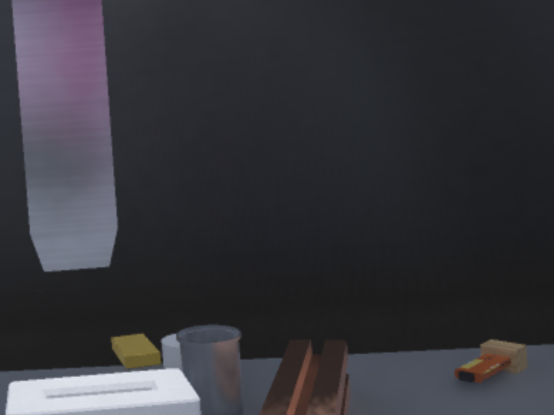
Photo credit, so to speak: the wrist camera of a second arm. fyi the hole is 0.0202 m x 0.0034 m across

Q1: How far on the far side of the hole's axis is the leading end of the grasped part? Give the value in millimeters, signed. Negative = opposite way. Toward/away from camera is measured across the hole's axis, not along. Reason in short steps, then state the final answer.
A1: Tip at [76, 268], hole at [98, 389]
Gap along the axis ≈ 21.0 mm
Pushed straight in, it lands at [84, 368]
Its miss has a component of 22.2 px farther from the camera
Scale that way ≈ 1.67 px/mm
Offset = 22.2 / 1.67 = 13.3 mm
So: 13.3
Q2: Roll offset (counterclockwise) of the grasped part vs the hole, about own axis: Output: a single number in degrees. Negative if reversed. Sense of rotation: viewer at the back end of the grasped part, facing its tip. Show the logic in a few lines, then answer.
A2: Across its tip, its midline runs from [44, 271] to [109, 266]
Matched to the hole, that would run from [44, 271] to [109, 266]
So it's rolled about 0°
So: 0
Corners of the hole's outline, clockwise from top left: [45, 391], [150, 382], [153, 388], [45, 397]
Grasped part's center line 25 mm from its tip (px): [67, 148]
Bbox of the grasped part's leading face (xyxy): [44, 266, 109, 271]
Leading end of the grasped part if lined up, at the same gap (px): [90, 280]
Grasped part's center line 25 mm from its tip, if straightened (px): [67, 148]
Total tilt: 0 degrees
